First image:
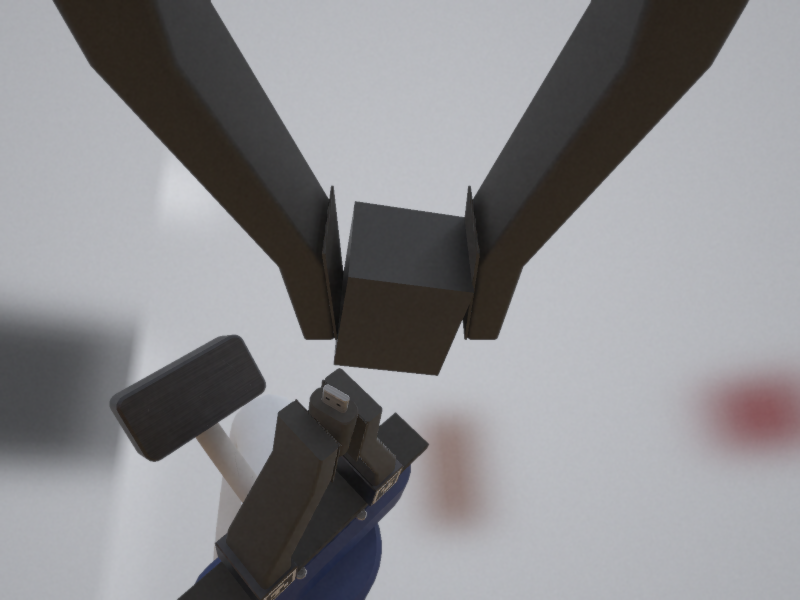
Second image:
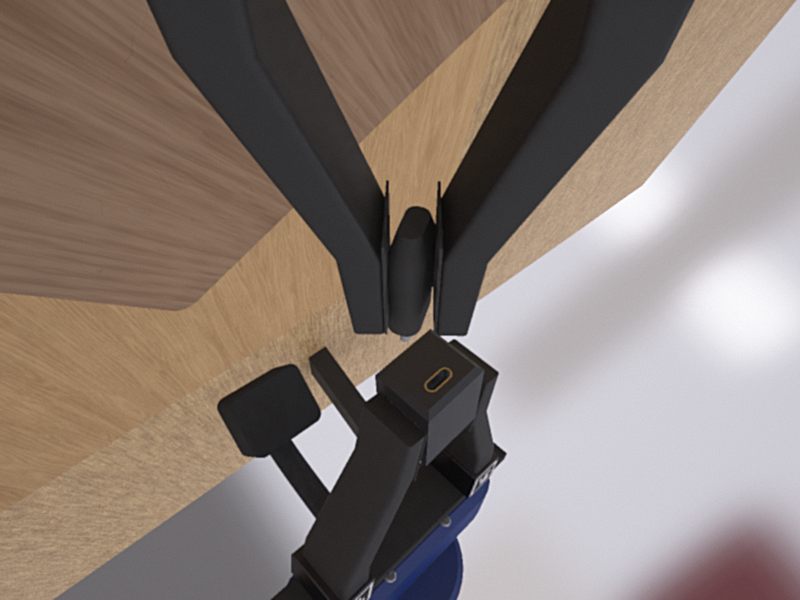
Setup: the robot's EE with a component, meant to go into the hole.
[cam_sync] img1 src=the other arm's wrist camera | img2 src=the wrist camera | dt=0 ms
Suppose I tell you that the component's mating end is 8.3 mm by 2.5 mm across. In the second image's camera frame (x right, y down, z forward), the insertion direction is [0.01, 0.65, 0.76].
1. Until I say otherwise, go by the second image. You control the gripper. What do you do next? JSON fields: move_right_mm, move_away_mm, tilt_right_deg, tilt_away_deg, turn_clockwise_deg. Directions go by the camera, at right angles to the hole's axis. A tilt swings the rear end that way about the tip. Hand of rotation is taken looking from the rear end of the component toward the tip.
{"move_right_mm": 8.7, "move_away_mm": 3.4, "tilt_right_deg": -2, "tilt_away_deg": 1, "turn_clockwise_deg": 27}

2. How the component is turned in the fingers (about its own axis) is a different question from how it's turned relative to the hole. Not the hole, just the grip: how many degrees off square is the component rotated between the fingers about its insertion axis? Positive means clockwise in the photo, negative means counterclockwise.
17°

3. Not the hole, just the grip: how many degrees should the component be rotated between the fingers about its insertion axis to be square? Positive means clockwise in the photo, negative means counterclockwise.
-17°

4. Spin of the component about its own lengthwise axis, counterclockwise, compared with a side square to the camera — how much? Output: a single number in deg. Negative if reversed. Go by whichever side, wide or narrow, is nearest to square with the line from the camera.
-15
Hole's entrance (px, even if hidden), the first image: [382, 322]
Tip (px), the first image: [336, 393]
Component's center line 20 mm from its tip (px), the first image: [330, 424]
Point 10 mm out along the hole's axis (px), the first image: [376, 345]
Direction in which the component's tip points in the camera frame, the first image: [0.18, -0.61, -0.77]
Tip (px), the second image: [408, 329]
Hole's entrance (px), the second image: [438, 379]
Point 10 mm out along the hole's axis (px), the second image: [440, 360]
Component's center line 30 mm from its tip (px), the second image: [412, 246]
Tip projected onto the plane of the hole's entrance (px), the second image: [408, 388]
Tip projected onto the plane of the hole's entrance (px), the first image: [348, 332]

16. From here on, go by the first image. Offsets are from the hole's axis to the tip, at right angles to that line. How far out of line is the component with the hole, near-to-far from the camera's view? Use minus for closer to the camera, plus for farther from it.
-5 mm

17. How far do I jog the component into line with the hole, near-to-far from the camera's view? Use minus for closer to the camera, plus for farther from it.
+5 mm
